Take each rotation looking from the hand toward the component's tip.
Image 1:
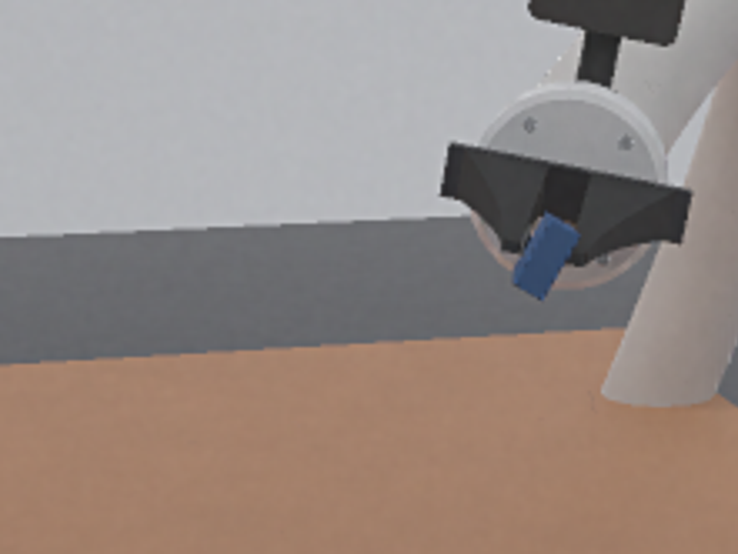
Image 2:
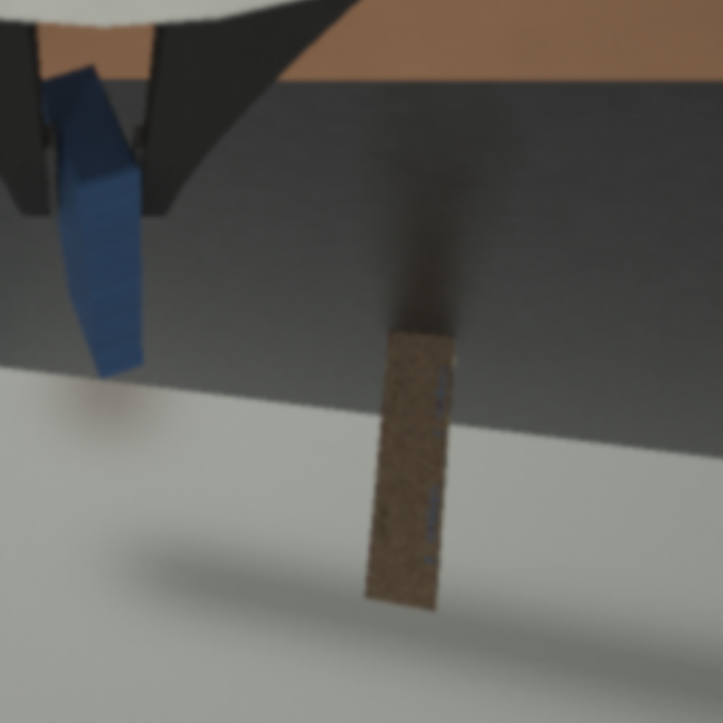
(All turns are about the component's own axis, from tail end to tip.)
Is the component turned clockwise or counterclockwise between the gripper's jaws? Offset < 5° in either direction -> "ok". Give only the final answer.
Counterclockwise
